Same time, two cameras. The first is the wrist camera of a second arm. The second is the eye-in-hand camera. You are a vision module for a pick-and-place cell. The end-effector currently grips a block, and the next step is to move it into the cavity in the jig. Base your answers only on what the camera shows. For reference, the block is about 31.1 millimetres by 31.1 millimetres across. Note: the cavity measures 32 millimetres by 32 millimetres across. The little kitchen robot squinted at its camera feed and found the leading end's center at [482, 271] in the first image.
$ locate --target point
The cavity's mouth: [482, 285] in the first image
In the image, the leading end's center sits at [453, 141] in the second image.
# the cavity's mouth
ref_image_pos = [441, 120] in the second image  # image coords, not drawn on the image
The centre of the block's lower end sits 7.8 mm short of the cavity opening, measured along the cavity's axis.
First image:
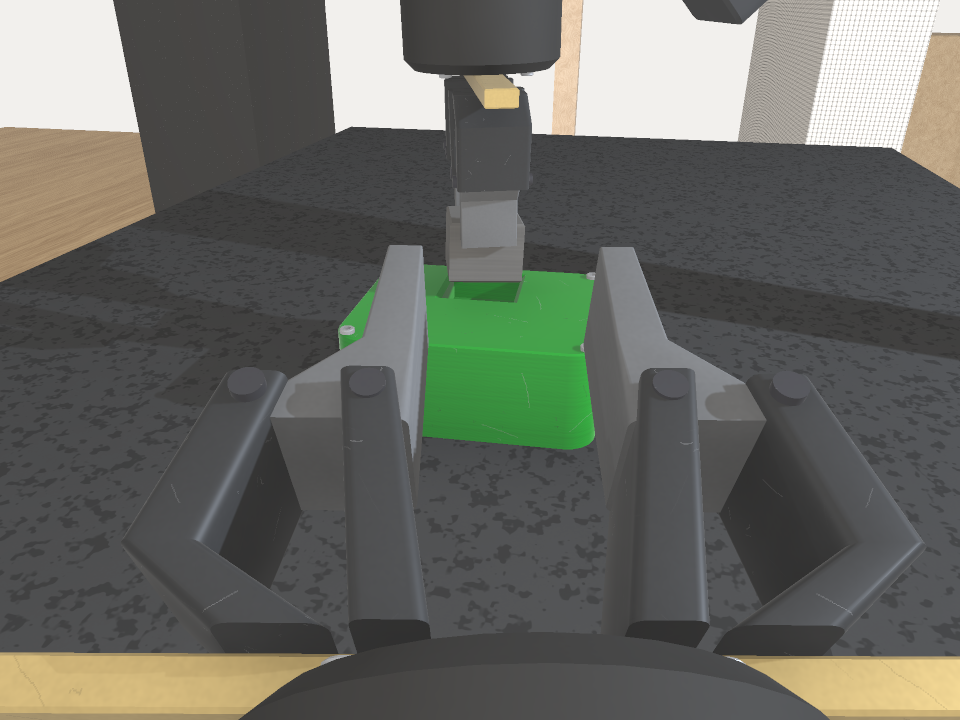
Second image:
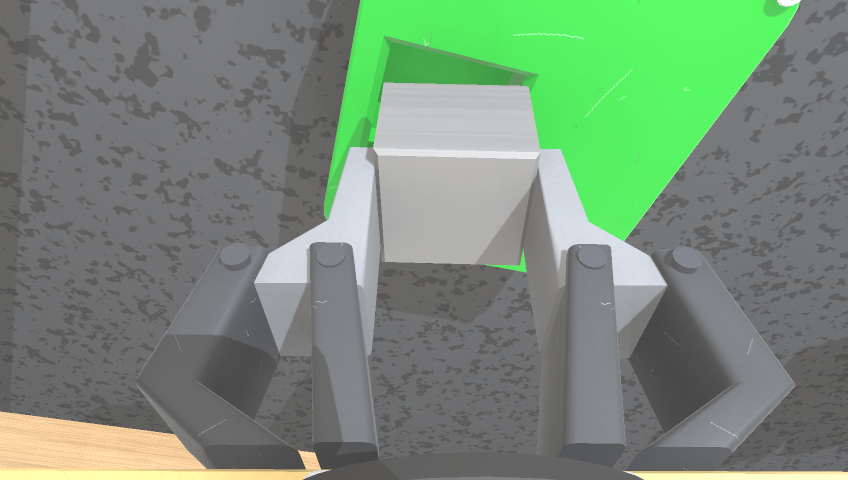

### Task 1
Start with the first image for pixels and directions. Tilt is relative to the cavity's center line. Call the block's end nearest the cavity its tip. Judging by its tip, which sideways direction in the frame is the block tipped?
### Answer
Left
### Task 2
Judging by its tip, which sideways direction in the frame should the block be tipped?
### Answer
Right
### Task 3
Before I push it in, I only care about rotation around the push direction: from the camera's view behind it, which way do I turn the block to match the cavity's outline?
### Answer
Clockwise
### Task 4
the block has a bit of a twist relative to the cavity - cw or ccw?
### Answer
ccw
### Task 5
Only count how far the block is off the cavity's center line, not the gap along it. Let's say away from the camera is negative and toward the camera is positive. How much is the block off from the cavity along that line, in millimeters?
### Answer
+2.8 mm
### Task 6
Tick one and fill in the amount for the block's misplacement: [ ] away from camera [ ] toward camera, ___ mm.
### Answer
Toward camera, 2.8 mm
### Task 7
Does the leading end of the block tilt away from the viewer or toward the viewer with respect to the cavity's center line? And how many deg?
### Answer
1° toward
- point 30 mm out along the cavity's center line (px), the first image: [482, 220]
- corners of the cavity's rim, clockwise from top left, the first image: [454, 271], [520, 275], [512, 300], [440, 296]
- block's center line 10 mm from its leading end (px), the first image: [482, 249]
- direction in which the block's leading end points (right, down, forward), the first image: [-0.04, 0.90, 0.43]
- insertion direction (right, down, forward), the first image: [-0.01, 0.89, 0.45]
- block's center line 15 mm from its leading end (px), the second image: [453, 182]
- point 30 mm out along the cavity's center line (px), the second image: [441, 205]
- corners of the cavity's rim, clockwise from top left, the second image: [390, 45], [527, 80], [482, 181], [365, 156]
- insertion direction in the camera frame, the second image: [0.01, -0.73, 0.68]
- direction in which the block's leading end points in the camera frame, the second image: [0.03, -0.71, 0.71]
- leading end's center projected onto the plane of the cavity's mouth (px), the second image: [452, 121]
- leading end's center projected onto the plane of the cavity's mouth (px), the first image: [481, 287]
